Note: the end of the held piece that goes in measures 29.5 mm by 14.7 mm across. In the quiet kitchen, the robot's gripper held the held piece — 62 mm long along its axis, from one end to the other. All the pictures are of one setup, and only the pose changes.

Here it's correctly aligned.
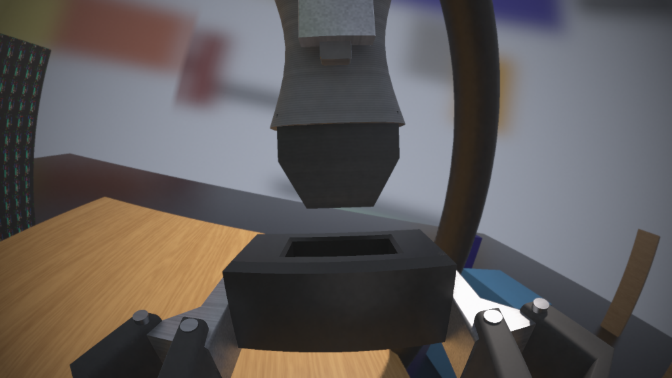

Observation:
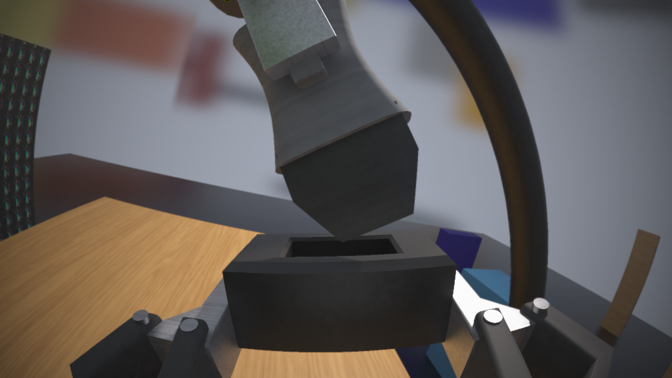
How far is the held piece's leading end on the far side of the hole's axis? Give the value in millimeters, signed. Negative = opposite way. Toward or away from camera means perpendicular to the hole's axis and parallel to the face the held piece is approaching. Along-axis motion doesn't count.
-10.1

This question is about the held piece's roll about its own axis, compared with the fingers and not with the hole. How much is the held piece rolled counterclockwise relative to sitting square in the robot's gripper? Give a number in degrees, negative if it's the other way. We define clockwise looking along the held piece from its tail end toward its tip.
0
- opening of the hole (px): (341, 245)
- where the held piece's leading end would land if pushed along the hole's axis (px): (378, 258)

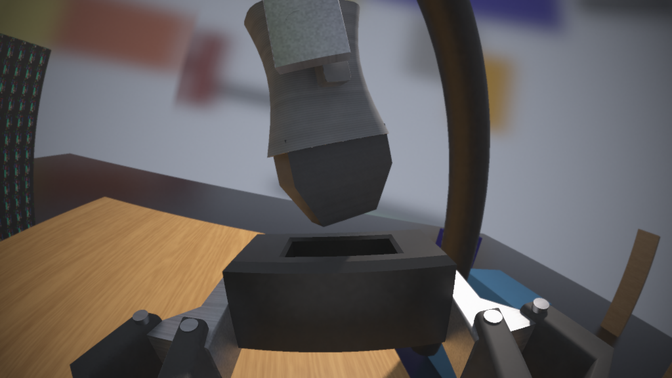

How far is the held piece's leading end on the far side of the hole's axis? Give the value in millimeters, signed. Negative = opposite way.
4.7

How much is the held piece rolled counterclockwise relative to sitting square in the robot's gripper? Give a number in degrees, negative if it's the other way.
27
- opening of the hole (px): (341, 245)
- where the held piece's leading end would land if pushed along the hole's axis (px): (344, 240)

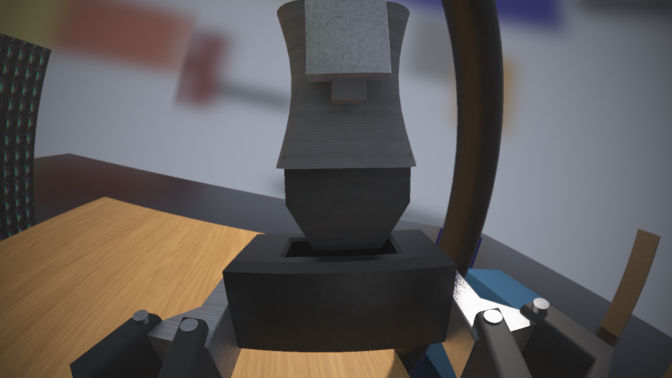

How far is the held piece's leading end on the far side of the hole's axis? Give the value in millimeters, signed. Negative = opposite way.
-2.6

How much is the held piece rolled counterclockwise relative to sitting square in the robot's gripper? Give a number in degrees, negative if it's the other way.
2
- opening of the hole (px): (341, 245)
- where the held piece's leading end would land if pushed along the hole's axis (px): (346, 248)
